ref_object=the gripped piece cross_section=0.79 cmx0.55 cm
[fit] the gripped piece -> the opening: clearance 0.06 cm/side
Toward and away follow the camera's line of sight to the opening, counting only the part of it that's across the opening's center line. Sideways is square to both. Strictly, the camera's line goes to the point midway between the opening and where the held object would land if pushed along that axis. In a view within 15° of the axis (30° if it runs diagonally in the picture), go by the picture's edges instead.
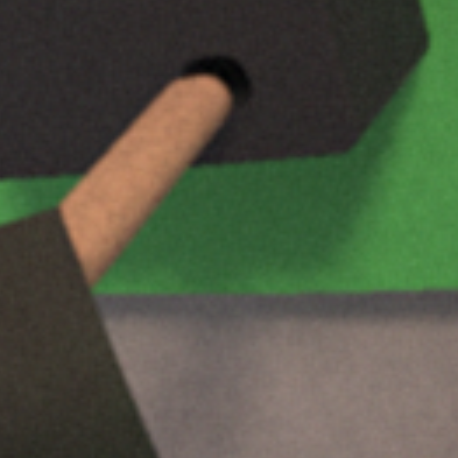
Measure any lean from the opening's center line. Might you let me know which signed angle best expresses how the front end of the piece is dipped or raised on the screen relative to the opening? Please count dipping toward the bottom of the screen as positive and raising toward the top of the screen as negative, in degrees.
-5°

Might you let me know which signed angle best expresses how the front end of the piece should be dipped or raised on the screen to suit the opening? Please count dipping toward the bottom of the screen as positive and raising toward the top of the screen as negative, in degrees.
+5°

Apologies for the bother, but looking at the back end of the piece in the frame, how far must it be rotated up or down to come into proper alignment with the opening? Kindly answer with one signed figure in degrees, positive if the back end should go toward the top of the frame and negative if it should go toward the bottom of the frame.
+5°

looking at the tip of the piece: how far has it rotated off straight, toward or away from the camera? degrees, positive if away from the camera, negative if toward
+6°

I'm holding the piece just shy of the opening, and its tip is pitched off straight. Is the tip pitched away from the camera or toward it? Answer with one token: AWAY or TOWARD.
AWAY

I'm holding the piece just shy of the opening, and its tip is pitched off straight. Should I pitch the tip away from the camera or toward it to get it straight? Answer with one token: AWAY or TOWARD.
TOWARD
